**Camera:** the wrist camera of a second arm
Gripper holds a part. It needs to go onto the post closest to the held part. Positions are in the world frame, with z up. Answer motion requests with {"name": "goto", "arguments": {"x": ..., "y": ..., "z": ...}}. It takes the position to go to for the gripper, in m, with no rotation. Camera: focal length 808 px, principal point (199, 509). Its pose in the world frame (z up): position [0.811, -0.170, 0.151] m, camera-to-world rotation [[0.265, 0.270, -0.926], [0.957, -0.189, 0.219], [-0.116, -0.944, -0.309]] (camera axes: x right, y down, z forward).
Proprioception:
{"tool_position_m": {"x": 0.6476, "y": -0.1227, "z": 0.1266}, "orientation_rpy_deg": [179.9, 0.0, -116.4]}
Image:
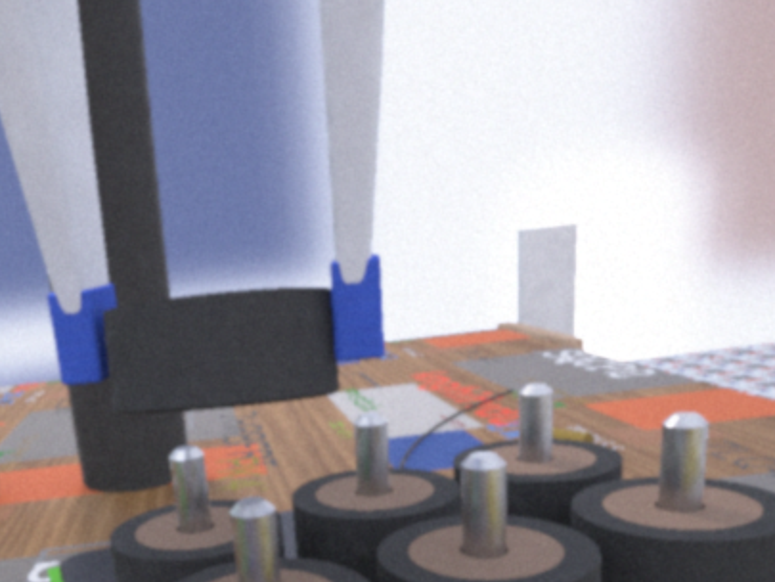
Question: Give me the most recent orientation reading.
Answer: [179.9, 0.0, -116.4]
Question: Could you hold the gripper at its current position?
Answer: {"name": "goto", "arguments": {"x": 0.6476, "y": -0.1227, "z": 0.1266}}
